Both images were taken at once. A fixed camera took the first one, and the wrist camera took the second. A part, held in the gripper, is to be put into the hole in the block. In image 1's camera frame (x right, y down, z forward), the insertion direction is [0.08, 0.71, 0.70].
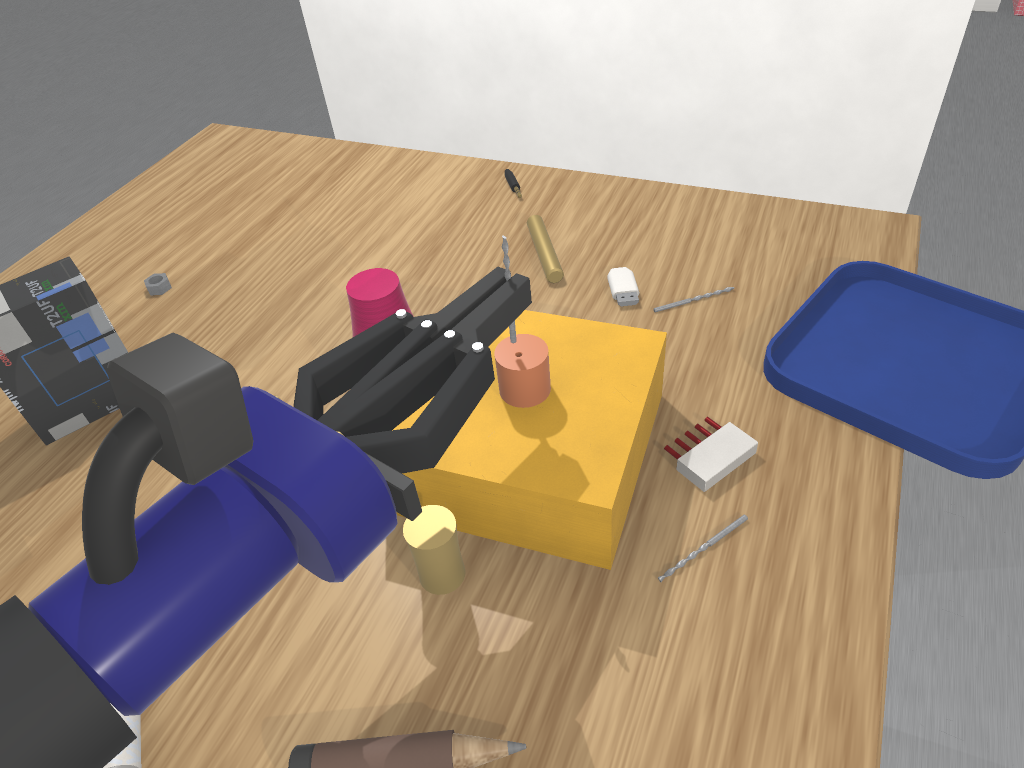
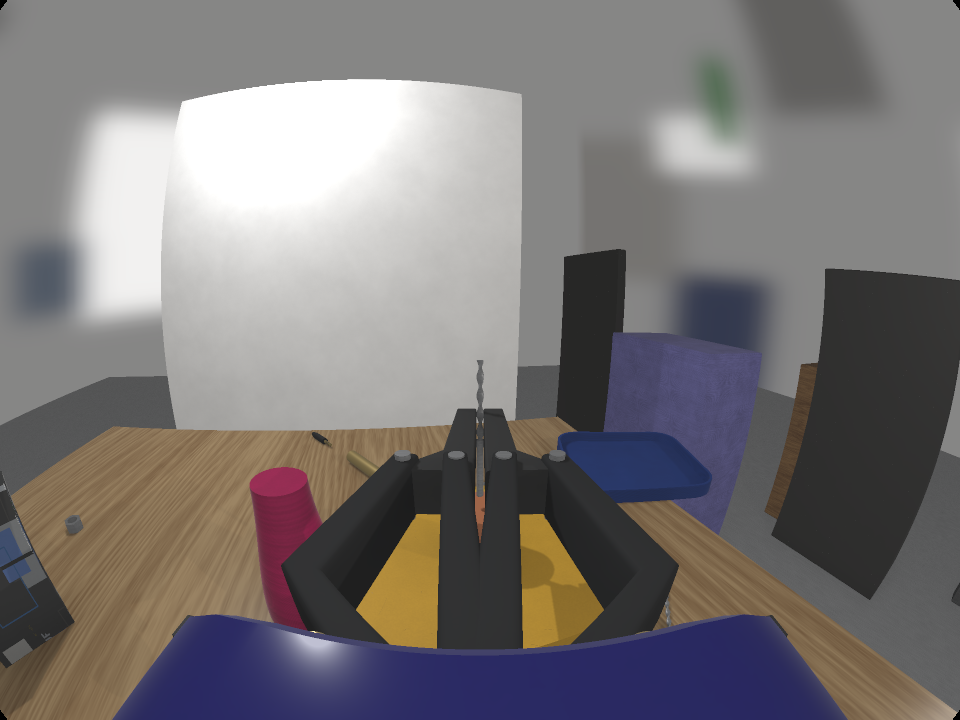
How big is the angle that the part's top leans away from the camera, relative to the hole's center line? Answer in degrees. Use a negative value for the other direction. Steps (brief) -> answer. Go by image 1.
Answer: If it were straight, the part would be seen about 49° from end-on
It's seen about 51° from end-on
Its top leans 51 - 49 = 2° away from the camera, so its lower end points toward the camera
So: 2

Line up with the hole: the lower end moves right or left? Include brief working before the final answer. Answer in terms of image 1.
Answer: Lower end at (513, 341), hole at (518, 354)
Gap along the axis ≈ 7.3 mm
Pushed straight in, it lands at (514, 352)
Its miss has a component of 3.8 px left
Scale that way ≈ 2.01 px/mm
Offset = 3.8 / 2.01 = 1.9 mm
So: right

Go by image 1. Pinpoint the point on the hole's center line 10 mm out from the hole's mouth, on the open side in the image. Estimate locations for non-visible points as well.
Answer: (517, 339)

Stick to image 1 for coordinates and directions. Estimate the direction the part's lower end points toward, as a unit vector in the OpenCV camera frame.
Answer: [0.07, 0.74, 0.67]

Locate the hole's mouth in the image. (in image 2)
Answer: (484, 509)

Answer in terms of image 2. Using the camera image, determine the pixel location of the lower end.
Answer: (479, 495)

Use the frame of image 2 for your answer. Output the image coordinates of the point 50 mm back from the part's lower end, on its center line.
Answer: (480, 383)

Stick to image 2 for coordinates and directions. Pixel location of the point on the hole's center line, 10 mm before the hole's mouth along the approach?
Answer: (485, 490)

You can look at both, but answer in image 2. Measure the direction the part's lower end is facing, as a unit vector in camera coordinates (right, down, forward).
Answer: [0.00, 0.99, 0.14]

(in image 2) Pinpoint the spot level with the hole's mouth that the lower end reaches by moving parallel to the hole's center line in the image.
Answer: (479, 509)
